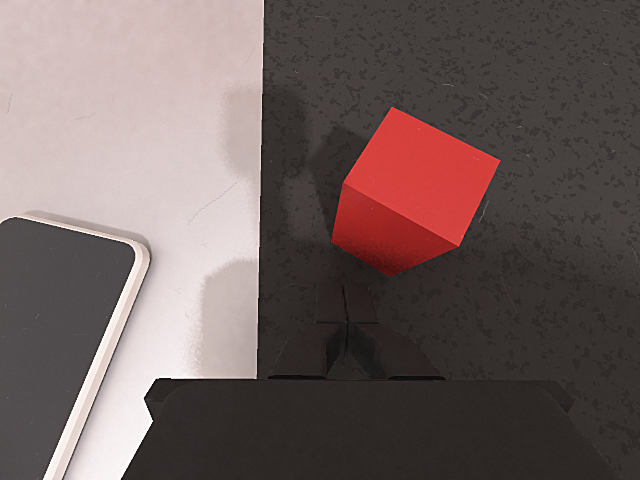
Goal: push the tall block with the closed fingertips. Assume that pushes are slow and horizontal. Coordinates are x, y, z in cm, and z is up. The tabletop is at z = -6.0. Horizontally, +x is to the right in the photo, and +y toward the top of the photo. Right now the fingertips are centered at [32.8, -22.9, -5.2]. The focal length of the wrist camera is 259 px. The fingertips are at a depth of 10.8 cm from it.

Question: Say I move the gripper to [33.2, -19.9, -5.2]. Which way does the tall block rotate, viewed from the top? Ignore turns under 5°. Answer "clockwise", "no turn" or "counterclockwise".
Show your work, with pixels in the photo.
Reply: The push goes from [341, 300] to [350, 230].
In the photo, it goes mostly up.
The center of mass is at [390, 213]. Projected to the push's height, it's at [377, 230].
The push's line passes left of the center of mass.
Pushing up, left of the center of mass, turns it clockwise.
Answer: clockwise

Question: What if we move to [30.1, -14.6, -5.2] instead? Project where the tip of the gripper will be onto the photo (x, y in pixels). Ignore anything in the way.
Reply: [284, 128]
